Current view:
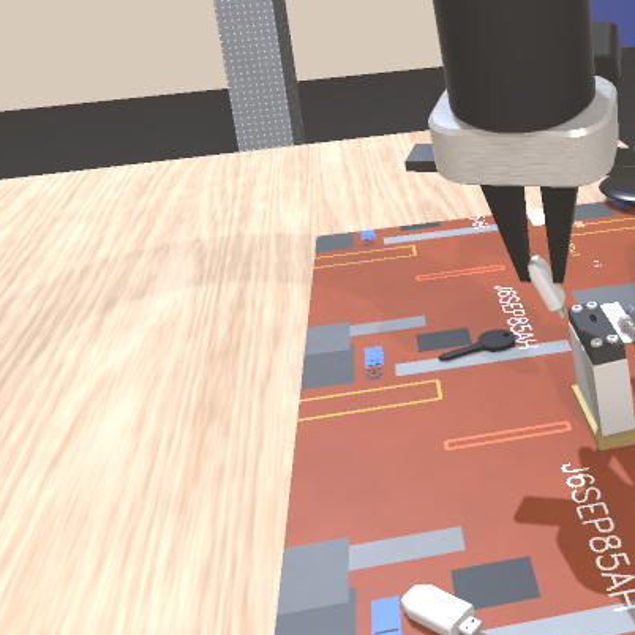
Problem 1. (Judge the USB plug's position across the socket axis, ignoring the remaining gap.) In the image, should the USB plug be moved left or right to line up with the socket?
Right
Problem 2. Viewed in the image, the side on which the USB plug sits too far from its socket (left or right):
Left
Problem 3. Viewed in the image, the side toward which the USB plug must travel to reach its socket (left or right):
Right
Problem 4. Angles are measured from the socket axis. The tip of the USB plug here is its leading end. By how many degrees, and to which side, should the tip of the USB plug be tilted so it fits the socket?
20.0° to the left
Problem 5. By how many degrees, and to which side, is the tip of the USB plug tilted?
20.0° to the right
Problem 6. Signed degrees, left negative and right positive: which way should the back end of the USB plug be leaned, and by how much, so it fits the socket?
+20.0°
